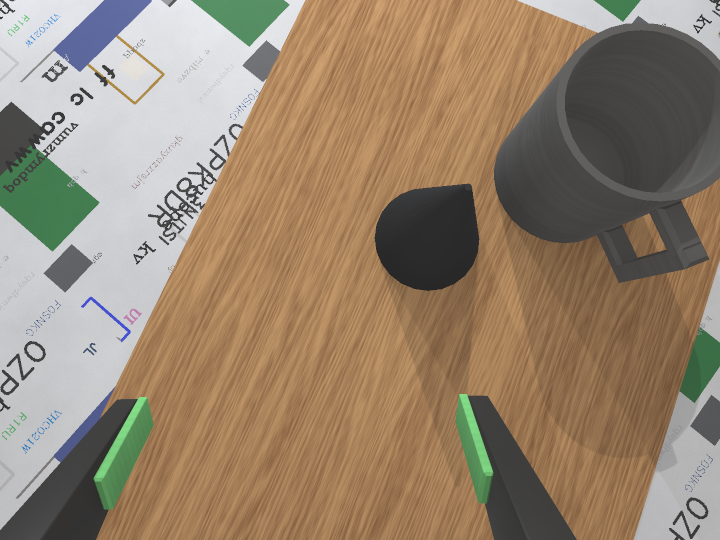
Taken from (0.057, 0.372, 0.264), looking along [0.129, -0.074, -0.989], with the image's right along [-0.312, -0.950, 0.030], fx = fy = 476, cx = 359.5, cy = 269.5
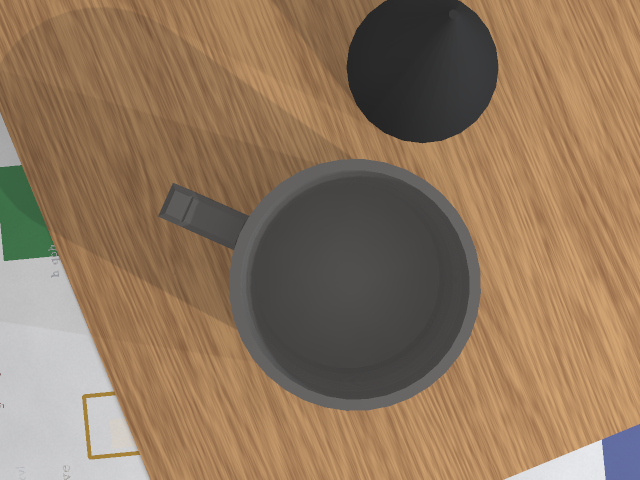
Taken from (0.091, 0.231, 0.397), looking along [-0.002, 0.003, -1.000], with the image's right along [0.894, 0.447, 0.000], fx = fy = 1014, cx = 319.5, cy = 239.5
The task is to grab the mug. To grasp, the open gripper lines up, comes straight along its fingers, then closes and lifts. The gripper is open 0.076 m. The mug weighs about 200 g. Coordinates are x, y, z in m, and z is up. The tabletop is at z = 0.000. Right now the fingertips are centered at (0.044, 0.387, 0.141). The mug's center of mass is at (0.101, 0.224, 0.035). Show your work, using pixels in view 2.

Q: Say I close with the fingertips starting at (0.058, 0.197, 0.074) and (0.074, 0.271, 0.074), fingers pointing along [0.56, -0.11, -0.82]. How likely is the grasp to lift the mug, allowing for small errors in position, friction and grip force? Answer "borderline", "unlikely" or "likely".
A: Open fingertips: (180, 291) and (327, 104)
Their height above the table: 0.074 m
Way in: clear.
The fingers overlap it by 0.001 m from their tips.
They only catch its edge, so the first finger pushes it aside.
Answer: unlikely
